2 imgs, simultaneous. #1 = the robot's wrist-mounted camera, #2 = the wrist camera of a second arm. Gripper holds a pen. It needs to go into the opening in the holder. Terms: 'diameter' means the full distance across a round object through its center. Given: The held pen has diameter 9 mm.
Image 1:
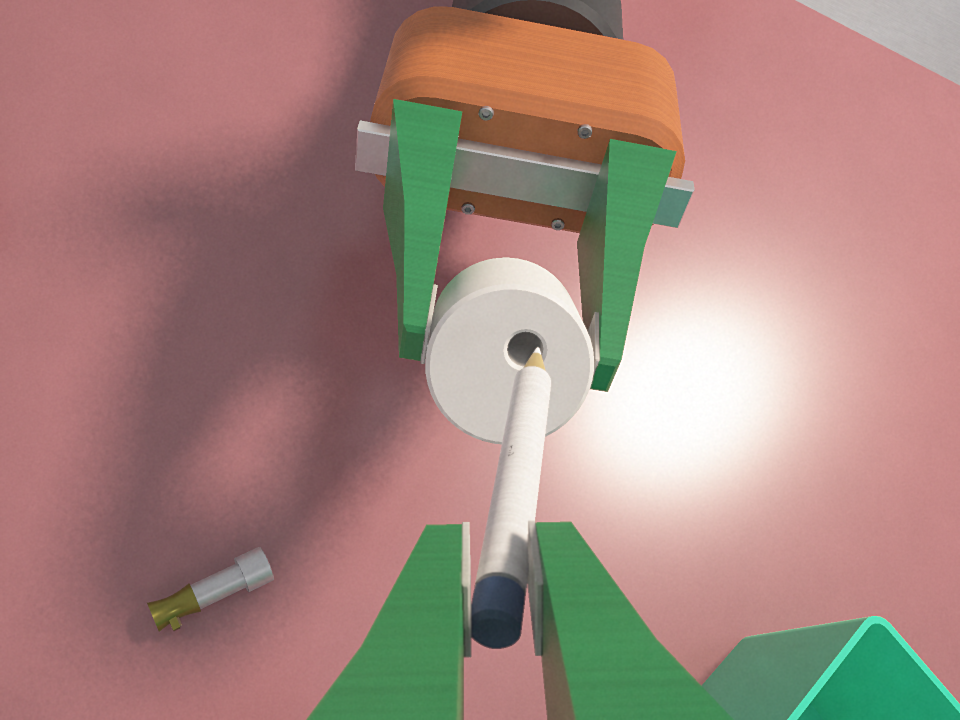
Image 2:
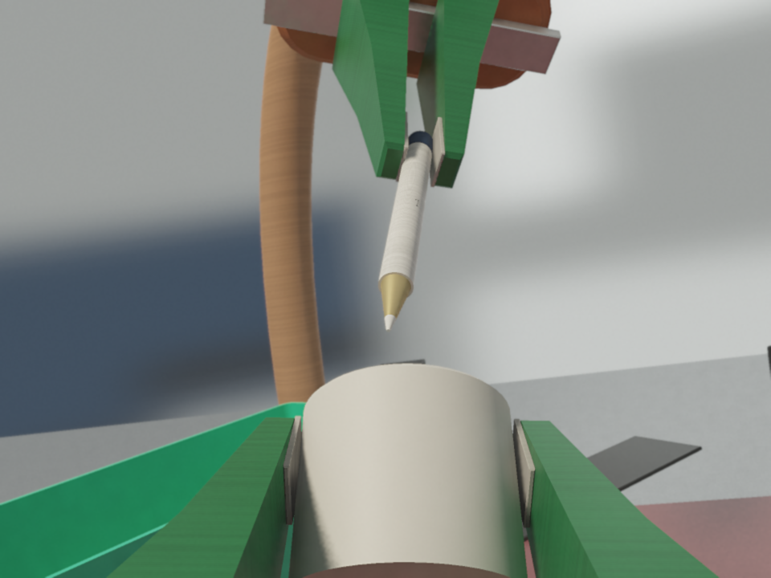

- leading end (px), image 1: (537, 349)
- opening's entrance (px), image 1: (525, 350)
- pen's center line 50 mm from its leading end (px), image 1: (519, 464)
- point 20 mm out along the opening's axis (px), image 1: (530, 372)
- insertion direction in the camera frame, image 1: [-0.01, -0.29, 0.96]
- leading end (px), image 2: (388, 330)
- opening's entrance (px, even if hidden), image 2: (392, 402)
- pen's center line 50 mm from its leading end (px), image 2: (407, 215)
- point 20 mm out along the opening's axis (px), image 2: (393, 328)
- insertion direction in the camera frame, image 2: [-0.01, 0.79, -0.61]
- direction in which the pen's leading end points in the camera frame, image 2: [-0.12, 0.62, -0.78]
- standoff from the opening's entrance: 15.8 mm
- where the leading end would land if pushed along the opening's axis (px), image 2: (387, 390)
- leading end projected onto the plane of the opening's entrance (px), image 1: (533, 332)
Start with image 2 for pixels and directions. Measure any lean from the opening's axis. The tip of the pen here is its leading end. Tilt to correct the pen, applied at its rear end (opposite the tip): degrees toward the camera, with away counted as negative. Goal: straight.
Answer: 14°
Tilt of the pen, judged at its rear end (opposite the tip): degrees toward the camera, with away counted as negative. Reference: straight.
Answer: -14°
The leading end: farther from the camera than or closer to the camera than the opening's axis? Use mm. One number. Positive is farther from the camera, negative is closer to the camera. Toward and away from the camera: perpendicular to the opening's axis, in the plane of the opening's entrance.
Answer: -5.3
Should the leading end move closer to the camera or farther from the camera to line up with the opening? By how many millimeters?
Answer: farther, 5.3 mm
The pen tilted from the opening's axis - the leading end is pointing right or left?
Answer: left
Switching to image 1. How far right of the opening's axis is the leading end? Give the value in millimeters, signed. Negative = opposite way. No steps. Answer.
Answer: 3.2
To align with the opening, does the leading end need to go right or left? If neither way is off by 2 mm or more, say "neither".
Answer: left
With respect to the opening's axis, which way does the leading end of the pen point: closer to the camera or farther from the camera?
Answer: closer
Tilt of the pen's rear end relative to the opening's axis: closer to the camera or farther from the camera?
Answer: farther
